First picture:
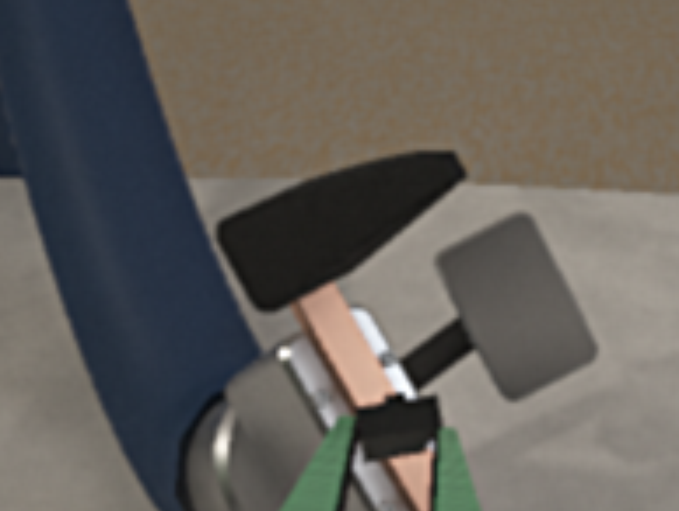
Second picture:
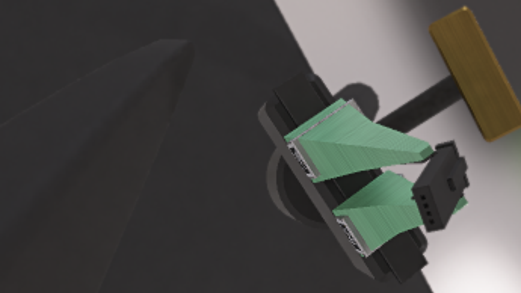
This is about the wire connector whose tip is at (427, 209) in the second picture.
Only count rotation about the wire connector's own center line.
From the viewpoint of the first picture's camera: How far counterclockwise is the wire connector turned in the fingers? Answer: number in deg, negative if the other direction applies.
16
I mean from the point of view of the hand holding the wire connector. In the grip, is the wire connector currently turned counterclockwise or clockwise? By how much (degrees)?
counterclockwise, 16°
